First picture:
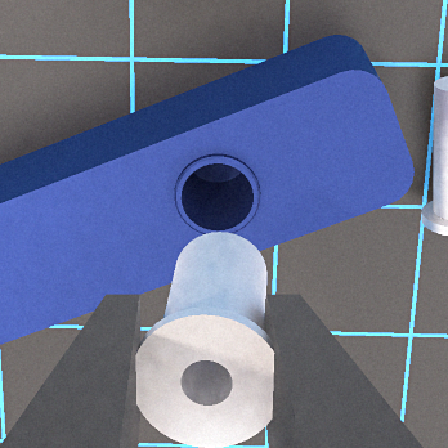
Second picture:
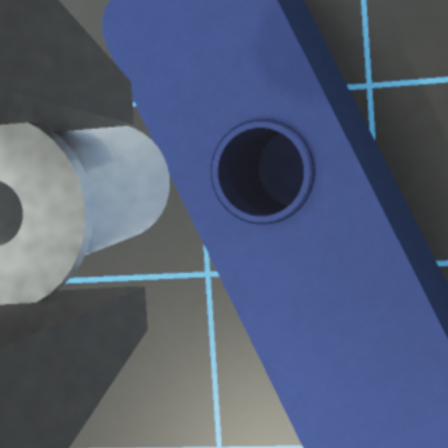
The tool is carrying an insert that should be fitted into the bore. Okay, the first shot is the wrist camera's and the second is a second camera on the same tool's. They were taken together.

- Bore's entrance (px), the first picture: [217, 197]
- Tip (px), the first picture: [220, 274]
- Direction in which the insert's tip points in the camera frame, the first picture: [0.09, -0.35, 0.93]
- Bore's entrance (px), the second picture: [260, 171]
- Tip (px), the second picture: [114, 181]
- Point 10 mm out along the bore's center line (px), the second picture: [243, 173]
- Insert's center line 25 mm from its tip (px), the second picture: [16, 206]
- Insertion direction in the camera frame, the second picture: [0.20, -0.01, 0.98]
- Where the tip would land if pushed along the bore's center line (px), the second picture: [222, 171]
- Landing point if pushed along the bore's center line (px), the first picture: [220, 167]
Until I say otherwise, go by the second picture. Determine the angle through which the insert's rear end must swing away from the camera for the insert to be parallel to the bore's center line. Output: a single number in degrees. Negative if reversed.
-1
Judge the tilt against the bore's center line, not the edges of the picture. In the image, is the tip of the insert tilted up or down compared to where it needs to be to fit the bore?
up
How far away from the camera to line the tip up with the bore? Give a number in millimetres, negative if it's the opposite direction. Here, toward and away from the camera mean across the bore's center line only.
-6.1
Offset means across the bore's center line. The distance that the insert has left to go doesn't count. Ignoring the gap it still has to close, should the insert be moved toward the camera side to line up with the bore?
Yes
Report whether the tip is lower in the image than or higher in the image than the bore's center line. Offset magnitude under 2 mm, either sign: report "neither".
neither
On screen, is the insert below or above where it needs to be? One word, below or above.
above
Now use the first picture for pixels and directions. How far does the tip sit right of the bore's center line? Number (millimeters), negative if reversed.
0.6
